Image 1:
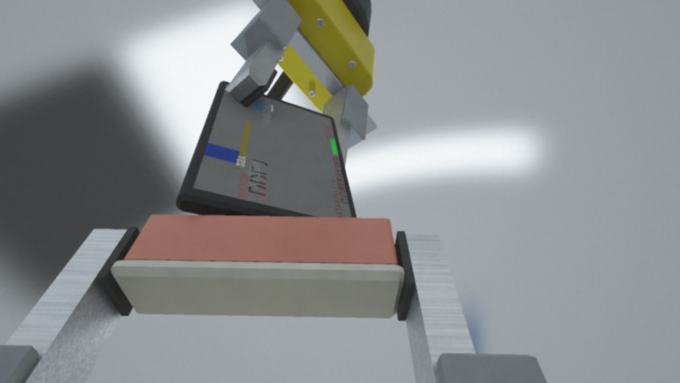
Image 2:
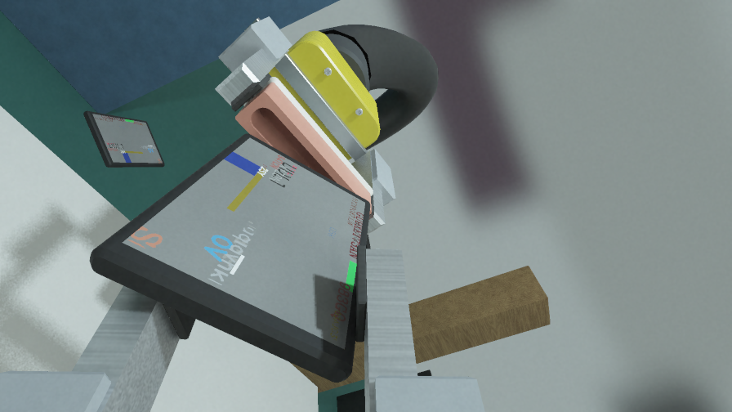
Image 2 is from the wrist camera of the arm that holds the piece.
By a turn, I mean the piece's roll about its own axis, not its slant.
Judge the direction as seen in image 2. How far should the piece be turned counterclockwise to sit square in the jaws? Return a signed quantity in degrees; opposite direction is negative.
29
